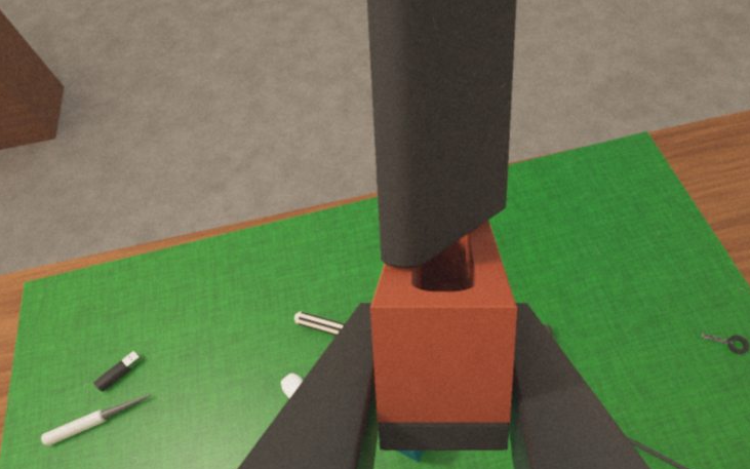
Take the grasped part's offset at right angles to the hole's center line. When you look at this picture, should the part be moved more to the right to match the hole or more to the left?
left
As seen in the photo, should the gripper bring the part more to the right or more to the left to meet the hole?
It should bring it more to the left.
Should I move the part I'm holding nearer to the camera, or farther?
I should move it nearer.
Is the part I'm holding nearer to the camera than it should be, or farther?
It's farther than it should be.
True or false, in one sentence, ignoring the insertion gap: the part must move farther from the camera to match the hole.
False, it must not move farther from the camera.
